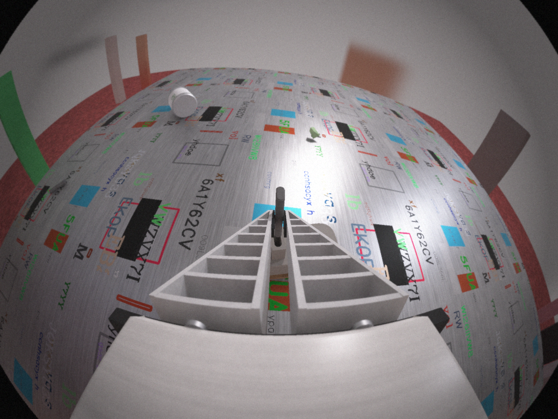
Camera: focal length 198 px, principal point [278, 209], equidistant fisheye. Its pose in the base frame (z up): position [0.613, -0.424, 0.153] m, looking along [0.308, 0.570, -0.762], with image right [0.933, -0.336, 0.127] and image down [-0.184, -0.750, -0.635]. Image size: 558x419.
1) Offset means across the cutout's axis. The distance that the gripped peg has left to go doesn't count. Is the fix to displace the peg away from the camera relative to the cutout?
No

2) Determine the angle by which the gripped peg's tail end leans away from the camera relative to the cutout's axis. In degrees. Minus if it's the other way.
-1

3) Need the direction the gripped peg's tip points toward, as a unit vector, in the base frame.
[0.09, 0.00, -1.00]

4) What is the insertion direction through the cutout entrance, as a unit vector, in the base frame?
[0.09, -0.02, -1.00]

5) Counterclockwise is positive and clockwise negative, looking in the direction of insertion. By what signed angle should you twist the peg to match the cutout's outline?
+7°

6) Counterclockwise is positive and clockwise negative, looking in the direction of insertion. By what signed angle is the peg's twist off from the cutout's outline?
-7°

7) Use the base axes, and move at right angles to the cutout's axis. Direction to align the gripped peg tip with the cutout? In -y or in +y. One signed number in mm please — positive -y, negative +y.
+2

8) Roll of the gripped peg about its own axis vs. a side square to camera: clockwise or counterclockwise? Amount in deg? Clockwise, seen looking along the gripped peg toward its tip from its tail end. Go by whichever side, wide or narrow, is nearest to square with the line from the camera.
Counterclockwise, 3°
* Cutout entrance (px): [277, 240]
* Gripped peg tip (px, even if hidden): [278, 231]
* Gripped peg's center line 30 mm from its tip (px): [279, 203]
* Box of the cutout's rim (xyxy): [273, 233, 281, 246]
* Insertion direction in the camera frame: [-0.03, 0.63, 0.78]
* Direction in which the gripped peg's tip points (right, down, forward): [-0.04, 0.62, 0.79]
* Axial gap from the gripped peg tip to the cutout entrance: 8 mm
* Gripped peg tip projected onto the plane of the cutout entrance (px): [277, 237]
